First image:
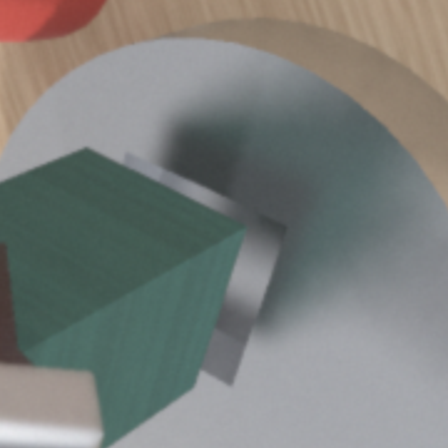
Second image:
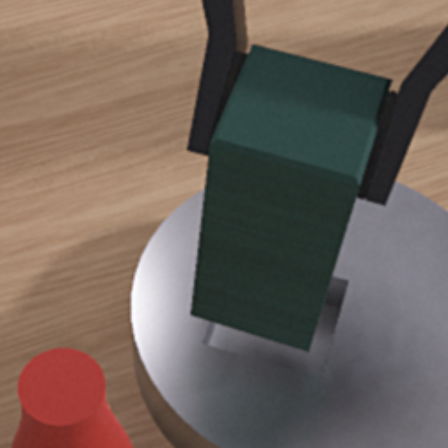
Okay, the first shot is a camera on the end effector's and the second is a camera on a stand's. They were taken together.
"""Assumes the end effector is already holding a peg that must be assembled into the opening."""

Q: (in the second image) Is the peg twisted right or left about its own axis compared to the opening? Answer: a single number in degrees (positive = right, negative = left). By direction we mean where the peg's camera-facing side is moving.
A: -1
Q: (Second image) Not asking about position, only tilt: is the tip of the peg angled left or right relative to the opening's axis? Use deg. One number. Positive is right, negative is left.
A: -1
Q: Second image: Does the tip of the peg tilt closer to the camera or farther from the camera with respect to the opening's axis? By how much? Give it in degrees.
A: 0°
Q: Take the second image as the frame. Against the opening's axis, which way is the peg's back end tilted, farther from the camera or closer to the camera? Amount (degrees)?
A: 0°
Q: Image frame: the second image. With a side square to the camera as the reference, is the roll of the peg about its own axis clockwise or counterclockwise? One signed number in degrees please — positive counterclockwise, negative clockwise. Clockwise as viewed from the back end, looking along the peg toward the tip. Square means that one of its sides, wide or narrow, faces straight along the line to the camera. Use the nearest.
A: -6
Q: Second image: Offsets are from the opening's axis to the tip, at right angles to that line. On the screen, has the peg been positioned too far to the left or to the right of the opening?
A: It has been positioned too far to the left.
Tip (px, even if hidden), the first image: (145,266)
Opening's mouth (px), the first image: (179,270)
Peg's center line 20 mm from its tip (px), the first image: (73,305)
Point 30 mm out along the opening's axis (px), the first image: (78,325)
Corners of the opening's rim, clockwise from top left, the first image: (125,151), (287,226), (231,387), (89,306)
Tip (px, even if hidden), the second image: (265,287)
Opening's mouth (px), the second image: (277,311)
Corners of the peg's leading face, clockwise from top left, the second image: (228,230), (332,261), (304,349), (195,315)
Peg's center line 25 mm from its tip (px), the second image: (276,233)
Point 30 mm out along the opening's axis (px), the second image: (289,248)
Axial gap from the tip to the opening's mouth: 1.1 cm
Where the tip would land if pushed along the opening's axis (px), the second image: (261,309)
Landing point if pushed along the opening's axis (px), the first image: (180,247)
